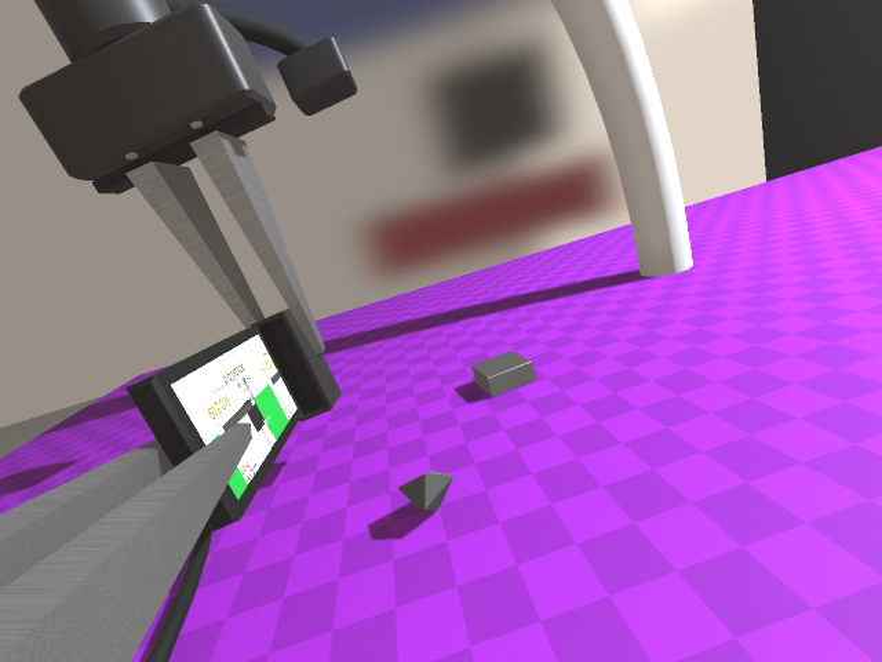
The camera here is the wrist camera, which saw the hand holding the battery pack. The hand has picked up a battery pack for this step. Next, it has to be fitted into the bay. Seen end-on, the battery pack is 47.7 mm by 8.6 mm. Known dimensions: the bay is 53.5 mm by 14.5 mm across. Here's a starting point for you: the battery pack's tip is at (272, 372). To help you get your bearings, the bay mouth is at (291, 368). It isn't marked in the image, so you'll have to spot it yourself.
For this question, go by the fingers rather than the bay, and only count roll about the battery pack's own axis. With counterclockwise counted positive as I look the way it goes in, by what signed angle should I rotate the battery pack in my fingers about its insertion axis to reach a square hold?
-22.7°
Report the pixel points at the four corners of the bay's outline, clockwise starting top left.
(255, 328), (280, 317), (326, 406), (302, 416)
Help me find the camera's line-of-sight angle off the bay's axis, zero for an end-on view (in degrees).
24.8
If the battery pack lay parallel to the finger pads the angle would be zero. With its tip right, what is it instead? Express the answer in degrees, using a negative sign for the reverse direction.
-4.7
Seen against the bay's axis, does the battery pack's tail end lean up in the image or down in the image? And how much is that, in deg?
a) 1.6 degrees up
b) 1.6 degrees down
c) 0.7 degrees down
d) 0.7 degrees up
a
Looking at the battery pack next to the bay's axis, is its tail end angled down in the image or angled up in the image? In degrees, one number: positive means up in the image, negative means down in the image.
1.6
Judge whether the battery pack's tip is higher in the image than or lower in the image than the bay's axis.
Higher
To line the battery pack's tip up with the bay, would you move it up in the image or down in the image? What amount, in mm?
4.7 mm down
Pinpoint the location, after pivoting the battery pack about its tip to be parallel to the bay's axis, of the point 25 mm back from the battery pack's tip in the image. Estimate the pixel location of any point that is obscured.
(250, 390)
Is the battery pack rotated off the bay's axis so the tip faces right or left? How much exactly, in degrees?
5.1 degrees left
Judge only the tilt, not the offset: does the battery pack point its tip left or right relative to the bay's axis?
Left
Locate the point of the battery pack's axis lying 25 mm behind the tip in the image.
(255, 389)
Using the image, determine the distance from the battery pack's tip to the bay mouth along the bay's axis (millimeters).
23.0
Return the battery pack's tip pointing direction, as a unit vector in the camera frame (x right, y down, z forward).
[-0.10, -0.17, 0.98]
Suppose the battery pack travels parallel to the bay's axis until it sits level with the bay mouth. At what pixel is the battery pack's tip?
(288, 359)
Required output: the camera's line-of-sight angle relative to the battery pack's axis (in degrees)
21.9
